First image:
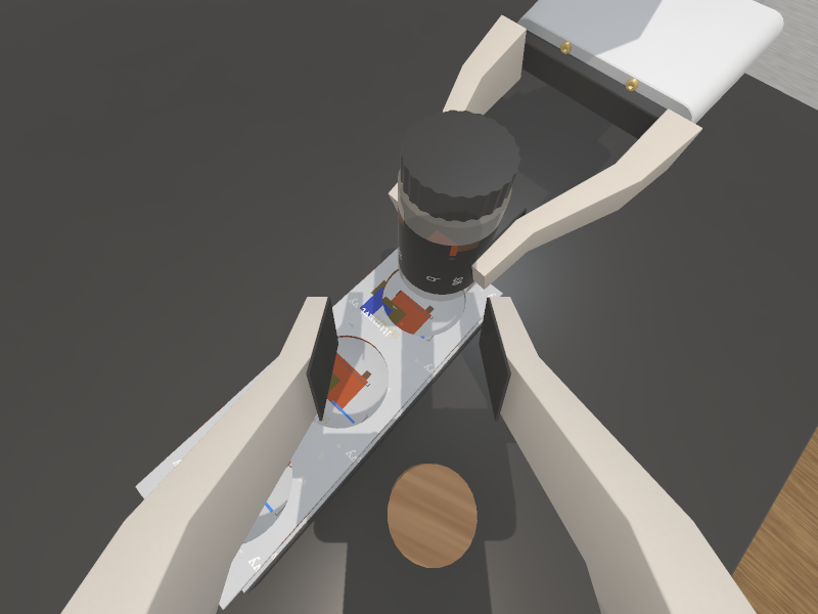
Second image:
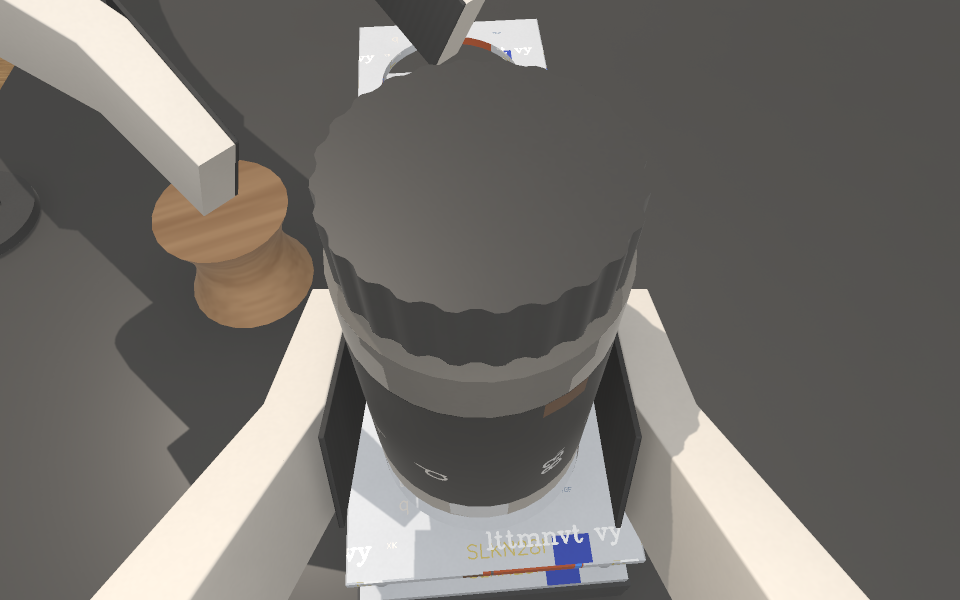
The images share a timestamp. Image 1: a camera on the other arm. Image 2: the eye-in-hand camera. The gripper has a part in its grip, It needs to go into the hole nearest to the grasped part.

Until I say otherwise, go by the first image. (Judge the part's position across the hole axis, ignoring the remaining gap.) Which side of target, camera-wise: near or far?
Far.

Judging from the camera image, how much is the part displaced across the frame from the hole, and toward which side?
5 mm toward the right

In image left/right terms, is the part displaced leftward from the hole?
No
